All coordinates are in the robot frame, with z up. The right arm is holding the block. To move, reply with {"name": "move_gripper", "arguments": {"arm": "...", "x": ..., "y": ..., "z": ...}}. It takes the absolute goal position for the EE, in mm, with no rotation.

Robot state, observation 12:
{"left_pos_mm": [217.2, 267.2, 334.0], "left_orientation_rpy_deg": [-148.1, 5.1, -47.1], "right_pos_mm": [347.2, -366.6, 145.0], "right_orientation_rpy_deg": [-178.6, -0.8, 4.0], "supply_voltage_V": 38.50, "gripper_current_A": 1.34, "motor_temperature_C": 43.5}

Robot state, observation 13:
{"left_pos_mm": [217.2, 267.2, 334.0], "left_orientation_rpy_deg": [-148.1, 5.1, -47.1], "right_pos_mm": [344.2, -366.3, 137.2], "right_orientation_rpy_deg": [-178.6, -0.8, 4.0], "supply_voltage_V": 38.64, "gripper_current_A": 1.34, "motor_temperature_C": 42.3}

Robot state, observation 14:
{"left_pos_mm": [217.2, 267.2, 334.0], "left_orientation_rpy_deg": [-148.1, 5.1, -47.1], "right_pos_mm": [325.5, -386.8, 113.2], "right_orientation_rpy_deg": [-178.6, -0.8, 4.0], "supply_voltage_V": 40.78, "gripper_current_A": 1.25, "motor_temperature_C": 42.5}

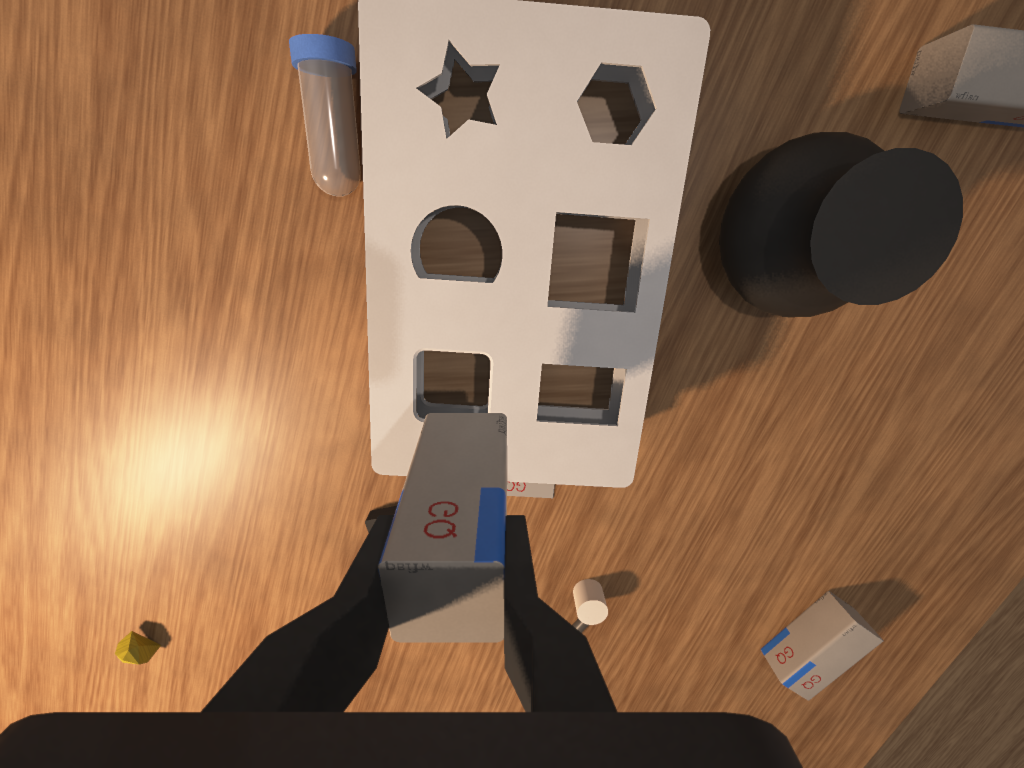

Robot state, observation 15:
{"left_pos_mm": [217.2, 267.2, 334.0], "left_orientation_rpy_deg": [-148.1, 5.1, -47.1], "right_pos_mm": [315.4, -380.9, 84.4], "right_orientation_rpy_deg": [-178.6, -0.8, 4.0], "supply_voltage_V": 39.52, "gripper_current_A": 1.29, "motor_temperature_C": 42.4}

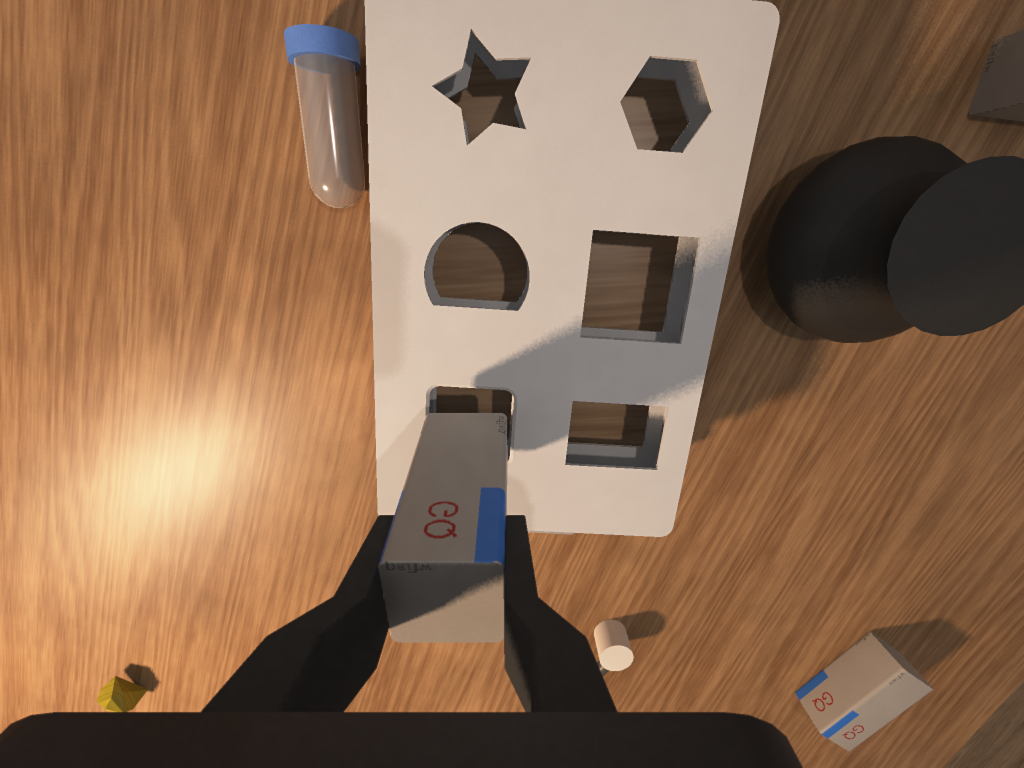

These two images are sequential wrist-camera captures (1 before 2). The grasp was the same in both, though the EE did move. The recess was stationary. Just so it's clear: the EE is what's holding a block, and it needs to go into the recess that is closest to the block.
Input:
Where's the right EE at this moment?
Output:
[315.4, -380.9, 84.4]

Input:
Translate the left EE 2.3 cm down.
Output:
{"name": "move_gripper", "arguments": {"arm": "left", "x": 217.2, "y": 267.2, "z": 311.0}}
